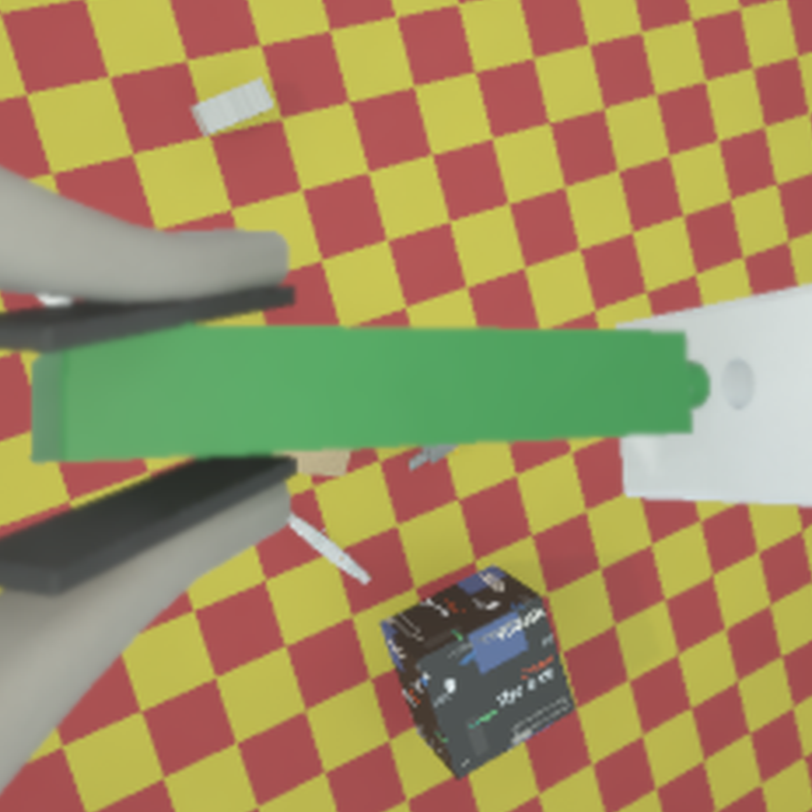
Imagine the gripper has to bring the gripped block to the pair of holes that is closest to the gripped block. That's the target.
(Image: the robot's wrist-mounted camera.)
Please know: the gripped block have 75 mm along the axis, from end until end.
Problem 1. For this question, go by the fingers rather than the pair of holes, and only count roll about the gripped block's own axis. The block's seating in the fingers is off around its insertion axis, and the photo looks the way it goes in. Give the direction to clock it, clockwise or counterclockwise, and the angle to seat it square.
clockwise, 14°

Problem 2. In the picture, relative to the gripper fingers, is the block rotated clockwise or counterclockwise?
It's rotated counterclockwise.
